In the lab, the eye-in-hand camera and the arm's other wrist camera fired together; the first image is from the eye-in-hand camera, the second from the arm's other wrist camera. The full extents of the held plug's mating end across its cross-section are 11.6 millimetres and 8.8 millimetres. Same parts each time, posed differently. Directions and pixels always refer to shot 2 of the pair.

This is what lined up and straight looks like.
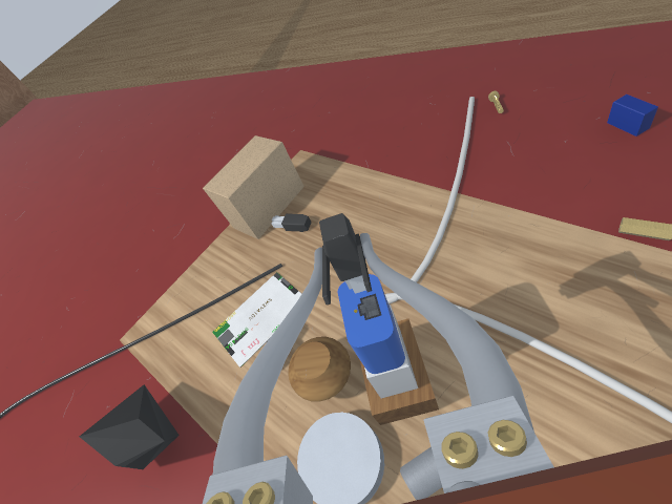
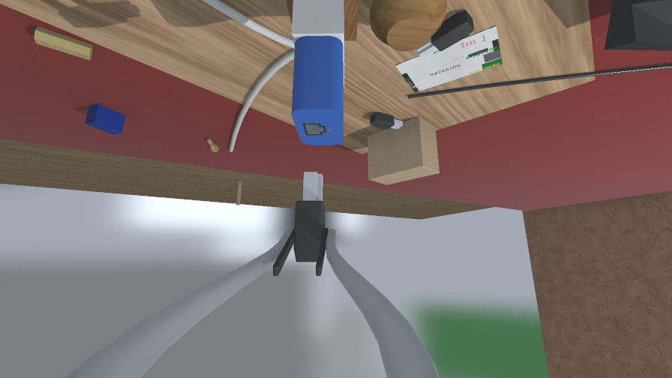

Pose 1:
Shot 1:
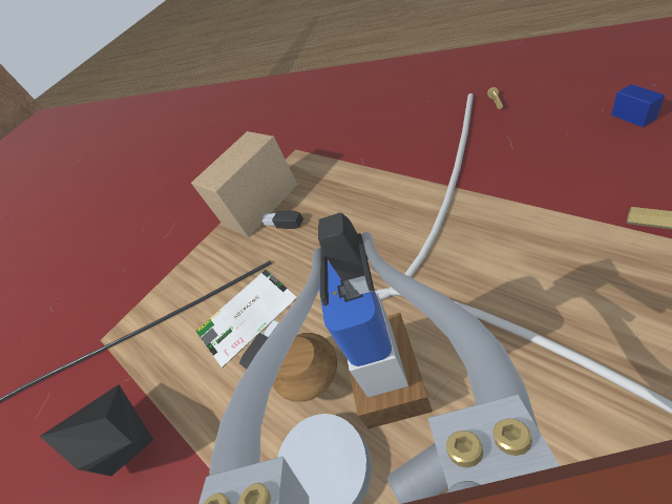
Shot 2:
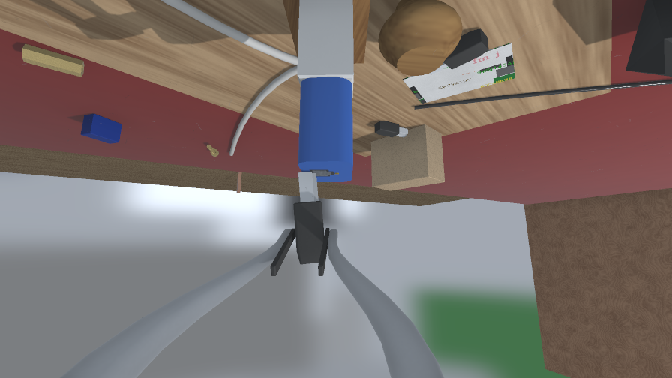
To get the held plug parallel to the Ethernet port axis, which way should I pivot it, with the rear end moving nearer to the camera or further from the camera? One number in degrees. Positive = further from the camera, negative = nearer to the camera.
-0.7
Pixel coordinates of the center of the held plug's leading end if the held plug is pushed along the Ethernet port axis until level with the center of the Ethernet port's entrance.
[305, 173]
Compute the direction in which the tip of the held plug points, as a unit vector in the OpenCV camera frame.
[-0.10, -0.98, 0.17]
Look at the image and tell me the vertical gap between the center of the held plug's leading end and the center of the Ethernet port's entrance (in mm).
0.7 mm

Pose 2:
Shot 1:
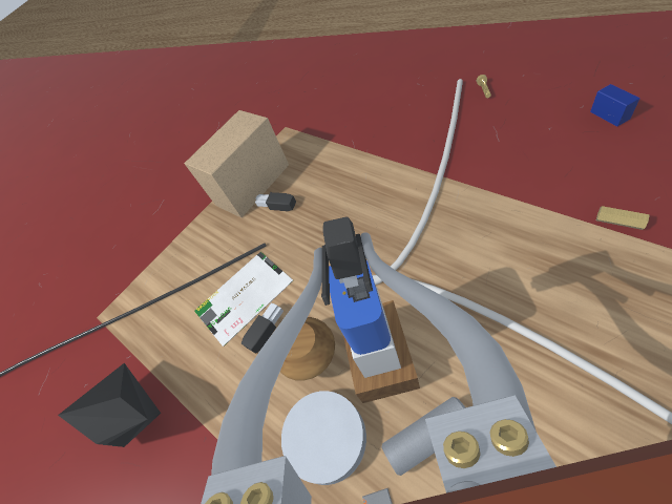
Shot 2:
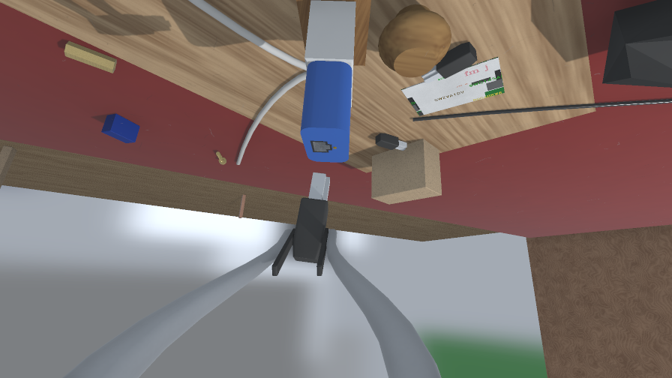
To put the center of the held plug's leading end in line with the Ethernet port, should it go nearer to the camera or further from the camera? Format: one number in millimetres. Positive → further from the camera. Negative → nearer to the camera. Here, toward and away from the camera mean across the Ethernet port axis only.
3.3
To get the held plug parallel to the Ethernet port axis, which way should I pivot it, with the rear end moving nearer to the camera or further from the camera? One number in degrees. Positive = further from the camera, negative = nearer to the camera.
5.3
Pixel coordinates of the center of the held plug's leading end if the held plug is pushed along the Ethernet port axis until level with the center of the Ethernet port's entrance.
[322, 144]
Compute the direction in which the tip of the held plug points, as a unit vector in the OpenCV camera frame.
[0.12, -0.91, 0.40]
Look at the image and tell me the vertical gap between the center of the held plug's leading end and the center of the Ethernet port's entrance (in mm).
19.5 mm

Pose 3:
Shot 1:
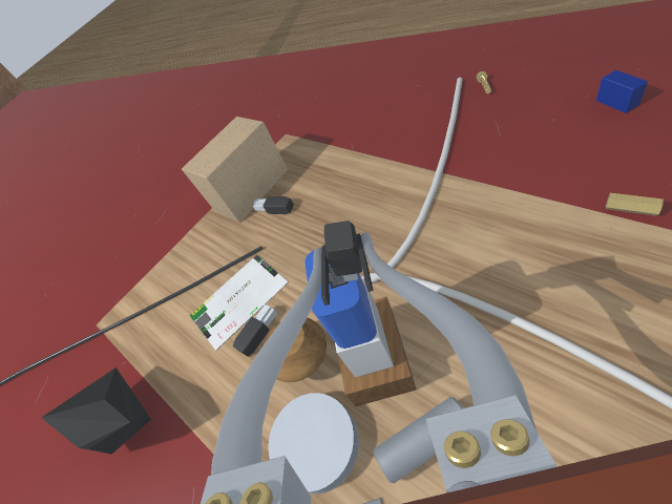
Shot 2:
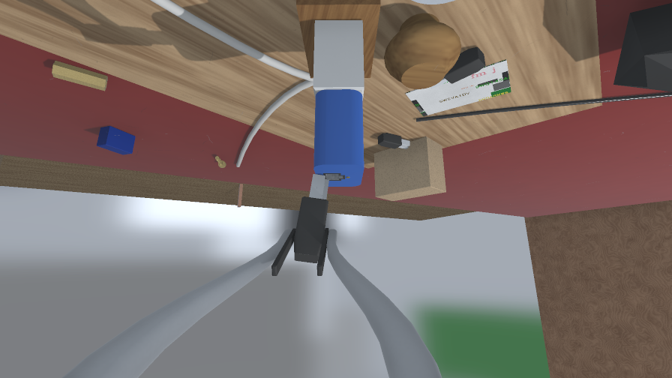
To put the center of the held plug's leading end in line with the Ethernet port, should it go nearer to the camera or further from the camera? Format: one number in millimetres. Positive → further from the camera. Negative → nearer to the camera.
0.5
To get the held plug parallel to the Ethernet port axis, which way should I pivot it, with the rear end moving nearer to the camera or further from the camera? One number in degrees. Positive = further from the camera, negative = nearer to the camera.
16.7
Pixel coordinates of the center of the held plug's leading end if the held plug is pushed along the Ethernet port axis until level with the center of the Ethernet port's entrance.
[318, 176]
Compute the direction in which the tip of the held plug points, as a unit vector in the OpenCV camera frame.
[0.09, -0.85, 0.52]
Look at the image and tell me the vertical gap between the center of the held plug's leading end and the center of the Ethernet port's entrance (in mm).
2.1 mm

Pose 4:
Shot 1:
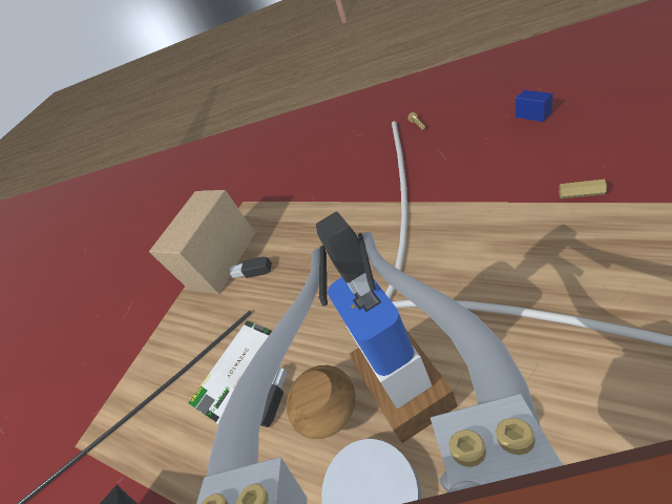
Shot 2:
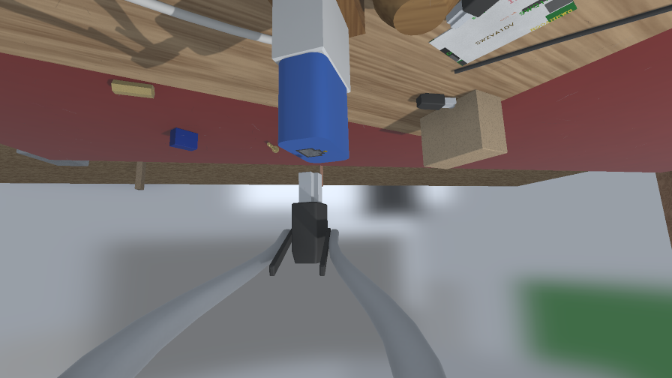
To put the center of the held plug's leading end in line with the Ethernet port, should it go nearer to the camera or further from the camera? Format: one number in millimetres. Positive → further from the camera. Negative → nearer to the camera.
0.1
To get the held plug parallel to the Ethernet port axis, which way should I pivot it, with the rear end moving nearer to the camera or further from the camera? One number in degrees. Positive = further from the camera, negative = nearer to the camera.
0.1
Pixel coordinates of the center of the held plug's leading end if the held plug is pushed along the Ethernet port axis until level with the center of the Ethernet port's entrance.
[309, 152]
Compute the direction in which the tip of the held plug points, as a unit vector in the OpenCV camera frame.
[-0.03, -0.99, 0.16]
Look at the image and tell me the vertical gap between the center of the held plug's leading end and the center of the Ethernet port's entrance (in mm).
11.2 mm
